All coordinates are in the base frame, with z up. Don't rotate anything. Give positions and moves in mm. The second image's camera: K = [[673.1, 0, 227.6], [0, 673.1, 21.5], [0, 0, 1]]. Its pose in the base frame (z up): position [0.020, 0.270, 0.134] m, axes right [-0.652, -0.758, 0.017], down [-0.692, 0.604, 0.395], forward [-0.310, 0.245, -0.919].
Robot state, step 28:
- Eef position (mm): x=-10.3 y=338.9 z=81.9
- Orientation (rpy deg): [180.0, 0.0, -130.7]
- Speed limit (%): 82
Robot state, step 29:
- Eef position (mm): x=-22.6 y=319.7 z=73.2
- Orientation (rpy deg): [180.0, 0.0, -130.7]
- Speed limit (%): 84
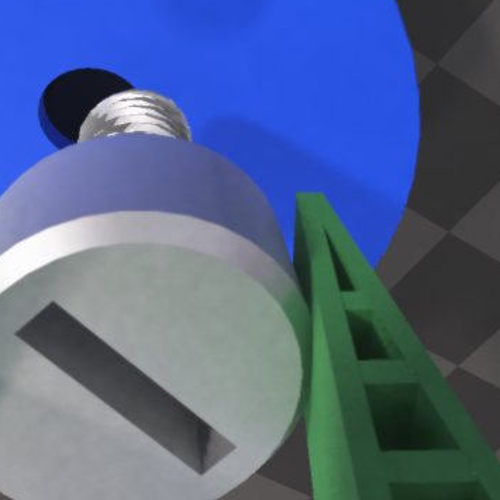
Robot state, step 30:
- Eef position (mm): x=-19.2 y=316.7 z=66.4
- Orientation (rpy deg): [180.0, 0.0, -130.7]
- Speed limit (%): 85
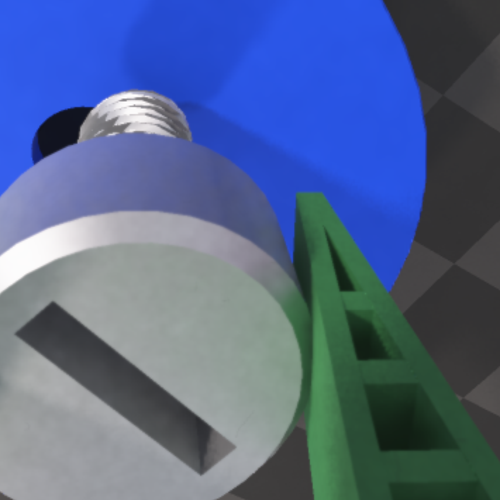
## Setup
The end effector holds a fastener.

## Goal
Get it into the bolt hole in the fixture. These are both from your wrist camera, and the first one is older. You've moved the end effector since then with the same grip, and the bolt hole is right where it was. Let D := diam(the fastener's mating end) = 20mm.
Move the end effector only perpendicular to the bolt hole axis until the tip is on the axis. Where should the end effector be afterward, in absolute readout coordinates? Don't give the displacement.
x=-18.3 y=329.4 z=66.4
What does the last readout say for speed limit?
85%
